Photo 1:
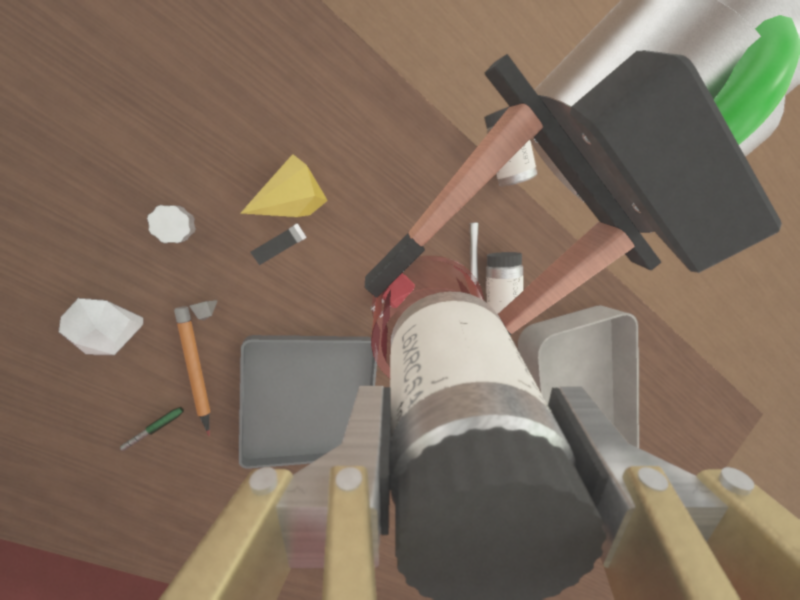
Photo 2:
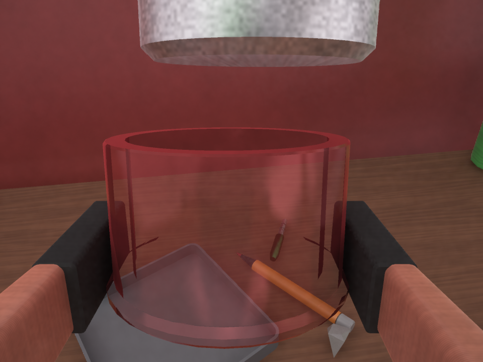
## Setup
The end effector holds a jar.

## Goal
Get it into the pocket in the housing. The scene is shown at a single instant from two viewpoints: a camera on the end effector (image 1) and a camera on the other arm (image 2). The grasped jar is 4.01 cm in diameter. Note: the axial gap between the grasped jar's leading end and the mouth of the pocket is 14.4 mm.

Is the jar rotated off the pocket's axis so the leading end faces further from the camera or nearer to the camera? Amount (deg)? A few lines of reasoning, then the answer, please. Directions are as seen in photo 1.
Leading end at [446, 340]
50 mm back along its center line: [474, 451]
If it were straight, that would be at [470, 454]
The difference has a component of 2.8 px nearer to the camera
At about 2.93 px/mm, that's 2.8 / 2.93 = 1.0 mm
Its rear end leans asin(1.0 / 50) = 1° that way, so its leading end points further from the camera
=> Further, 1°
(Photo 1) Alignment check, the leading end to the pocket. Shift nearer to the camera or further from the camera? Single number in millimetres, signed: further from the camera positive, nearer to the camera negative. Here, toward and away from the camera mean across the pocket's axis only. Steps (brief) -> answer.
Photo 1: leading end at [446, 340], pocket at [433, 344]
Photo 2: leading end at [256, 62], pocket at [228, 136]
Let g be the gap along the axis, d the offset away from photo 1's camera, and s the offset to the right in photo 1
s ≈ 5.4 mm
In photo 1 it looks -0.7 mm out along the axis: 0.56 g + 0.83 d - 0.03 s = -0.7
In photo 2 it looks 13.2 mm out along the axis: 0.99 g + 0.06 d - 0.08 s = 13.2
Solving: g = 14.4 mm, d = -10.4 mm
=> 10.4
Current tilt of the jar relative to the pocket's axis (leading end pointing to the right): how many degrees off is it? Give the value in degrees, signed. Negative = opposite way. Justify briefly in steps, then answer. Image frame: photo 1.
Leading end at [446, 340]
50 mm back along its center line: [474, 451]
If it were straight, that would be at [470, 454]
The difference has a component of 4.0 px to the right
At about 4.21 px/mm, that's 4.0 / 4.21 = 1.0 mm
Its rear end leans asin(1.0 / 50) = 1° that way, so its leading end points to the left
=> -1
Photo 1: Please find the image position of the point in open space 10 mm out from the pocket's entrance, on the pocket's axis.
[435, 358]
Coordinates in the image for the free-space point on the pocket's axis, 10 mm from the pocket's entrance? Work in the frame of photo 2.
[227, 88]
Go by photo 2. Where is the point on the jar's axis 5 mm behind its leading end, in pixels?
[257, 32]
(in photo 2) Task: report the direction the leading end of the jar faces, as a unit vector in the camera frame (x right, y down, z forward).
[-0.01, 0.97, 0.24]
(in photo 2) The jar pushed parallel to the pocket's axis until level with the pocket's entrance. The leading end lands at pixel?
[256, 142]
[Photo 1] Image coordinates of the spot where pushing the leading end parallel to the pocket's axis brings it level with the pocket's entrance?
[442, 320]
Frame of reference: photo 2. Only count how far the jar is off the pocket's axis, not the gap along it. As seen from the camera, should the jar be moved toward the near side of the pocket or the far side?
far
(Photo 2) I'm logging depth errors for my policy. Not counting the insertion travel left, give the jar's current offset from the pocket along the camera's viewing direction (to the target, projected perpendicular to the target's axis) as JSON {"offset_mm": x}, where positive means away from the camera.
{"offset_mm": -10.4}
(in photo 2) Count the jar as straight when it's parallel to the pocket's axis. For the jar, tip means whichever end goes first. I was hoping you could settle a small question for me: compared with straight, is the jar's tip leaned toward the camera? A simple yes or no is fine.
No
